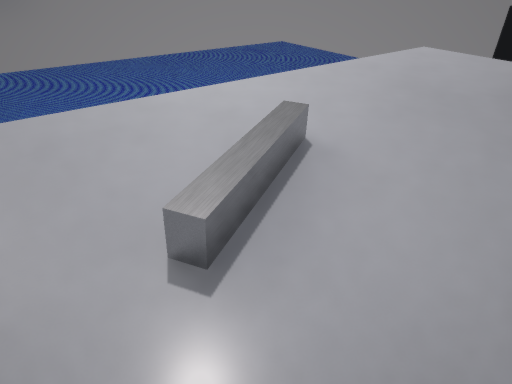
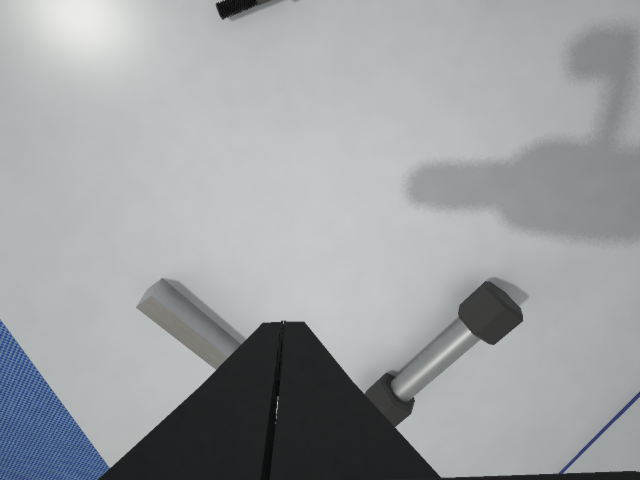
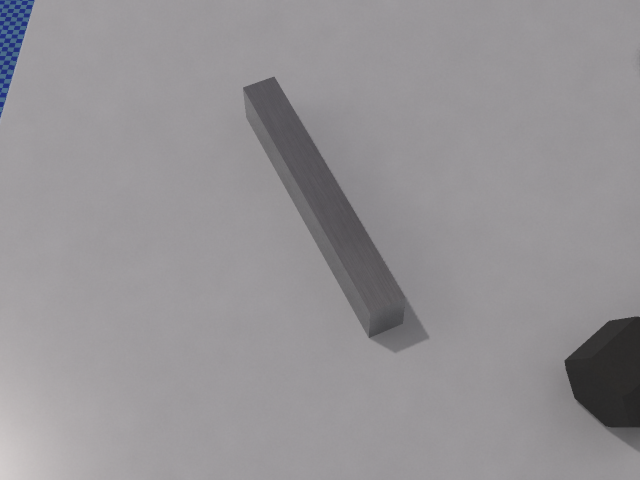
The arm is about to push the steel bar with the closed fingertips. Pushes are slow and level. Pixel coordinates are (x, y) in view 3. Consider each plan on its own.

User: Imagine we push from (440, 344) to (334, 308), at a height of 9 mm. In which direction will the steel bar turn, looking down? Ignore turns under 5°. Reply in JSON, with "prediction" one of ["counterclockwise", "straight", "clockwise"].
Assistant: {"prediction": "clockwise"}

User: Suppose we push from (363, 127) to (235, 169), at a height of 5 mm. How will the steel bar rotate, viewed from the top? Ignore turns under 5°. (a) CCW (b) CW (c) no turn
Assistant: a

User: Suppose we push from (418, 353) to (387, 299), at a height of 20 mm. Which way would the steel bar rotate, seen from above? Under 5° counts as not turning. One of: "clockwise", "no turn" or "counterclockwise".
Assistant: no turn

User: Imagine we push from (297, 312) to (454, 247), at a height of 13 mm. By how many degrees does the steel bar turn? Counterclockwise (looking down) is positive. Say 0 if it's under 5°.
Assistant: 37

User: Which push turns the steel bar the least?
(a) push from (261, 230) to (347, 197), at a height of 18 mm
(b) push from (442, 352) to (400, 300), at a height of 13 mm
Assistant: (b)

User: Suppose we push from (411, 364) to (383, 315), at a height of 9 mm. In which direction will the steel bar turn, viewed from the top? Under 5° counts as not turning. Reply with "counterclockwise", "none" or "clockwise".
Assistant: none
